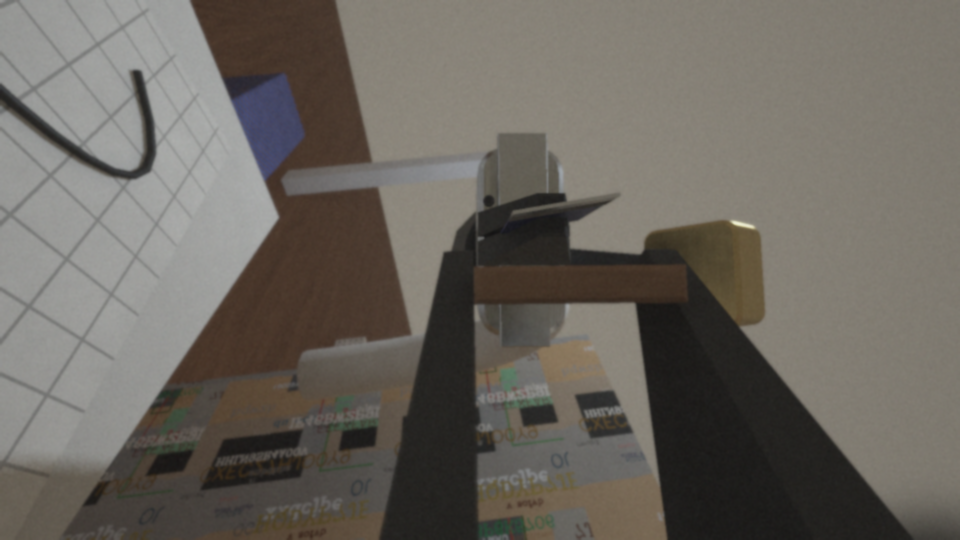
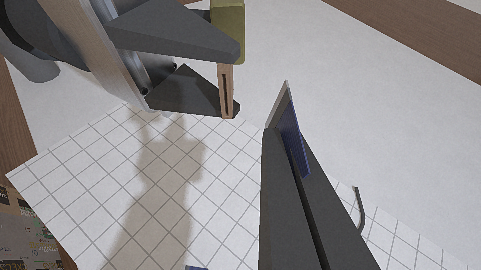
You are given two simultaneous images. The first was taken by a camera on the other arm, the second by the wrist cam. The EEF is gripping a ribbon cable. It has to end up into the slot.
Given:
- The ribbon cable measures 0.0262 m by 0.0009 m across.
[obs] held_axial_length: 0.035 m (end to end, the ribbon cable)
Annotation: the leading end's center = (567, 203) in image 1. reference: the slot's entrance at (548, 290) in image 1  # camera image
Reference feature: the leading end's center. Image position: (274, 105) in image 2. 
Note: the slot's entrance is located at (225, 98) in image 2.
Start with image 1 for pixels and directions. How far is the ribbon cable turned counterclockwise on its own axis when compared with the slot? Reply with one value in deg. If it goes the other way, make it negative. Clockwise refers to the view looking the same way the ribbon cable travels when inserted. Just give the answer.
-10
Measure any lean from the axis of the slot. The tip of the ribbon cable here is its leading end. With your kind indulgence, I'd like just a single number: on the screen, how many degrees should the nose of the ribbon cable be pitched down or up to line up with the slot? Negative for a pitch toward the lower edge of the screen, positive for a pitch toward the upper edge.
+3°
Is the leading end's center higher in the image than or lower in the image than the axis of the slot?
higher
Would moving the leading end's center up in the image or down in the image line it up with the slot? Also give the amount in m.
0.0211 m down
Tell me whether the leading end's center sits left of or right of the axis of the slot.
right
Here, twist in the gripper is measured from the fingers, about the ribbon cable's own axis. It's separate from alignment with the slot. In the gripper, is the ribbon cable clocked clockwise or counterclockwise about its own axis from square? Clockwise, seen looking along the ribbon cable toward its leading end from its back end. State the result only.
clockwise
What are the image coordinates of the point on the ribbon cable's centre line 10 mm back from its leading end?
(557, 211)
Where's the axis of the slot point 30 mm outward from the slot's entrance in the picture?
(527, 294)
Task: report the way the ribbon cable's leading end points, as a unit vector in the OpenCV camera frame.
[0.02, -0.04, -1.00]
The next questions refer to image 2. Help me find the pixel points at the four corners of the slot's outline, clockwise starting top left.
(222, 75), (225, 75), (228, 116), (225, 116)
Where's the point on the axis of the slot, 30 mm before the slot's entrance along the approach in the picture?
(221, 153)
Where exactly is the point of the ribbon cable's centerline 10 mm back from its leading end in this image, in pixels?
(277, 124)
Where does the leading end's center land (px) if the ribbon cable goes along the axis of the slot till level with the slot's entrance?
(272, 87)
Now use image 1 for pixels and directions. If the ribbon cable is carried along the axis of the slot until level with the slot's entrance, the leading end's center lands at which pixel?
(580, 189)
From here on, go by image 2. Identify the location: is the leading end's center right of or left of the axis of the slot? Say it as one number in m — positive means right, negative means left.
+0.0214
